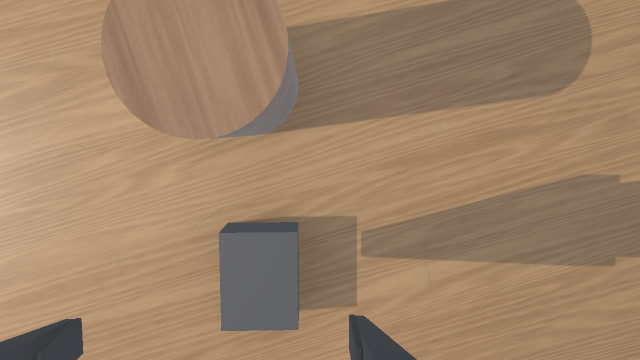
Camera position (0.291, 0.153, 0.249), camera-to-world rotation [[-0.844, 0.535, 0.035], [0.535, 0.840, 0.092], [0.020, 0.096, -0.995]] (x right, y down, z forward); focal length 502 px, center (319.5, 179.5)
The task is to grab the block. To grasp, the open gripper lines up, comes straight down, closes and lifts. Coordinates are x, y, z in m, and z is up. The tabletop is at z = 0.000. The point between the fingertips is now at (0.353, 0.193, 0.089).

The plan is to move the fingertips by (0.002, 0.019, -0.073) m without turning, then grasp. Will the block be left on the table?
No

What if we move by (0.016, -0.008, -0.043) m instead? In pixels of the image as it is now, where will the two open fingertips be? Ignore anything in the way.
(85, 297) and (297, 295)
